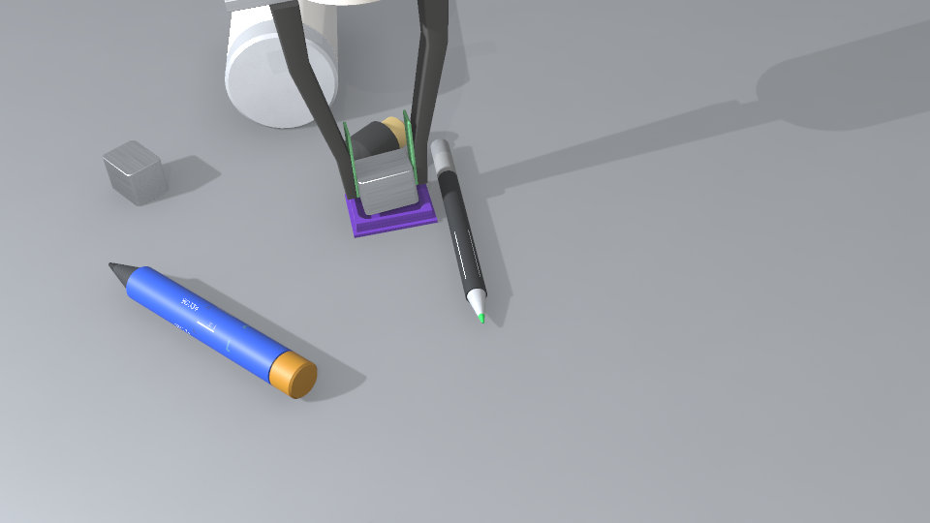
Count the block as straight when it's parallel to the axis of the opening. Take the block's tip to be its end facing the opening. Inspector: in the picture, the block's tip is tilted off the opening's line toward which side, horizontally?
Right
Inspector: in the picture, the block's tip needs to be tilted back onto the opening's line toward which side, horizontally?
Left
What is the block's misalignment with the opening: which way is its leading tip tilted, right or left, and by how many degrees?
Right, 3 degrees
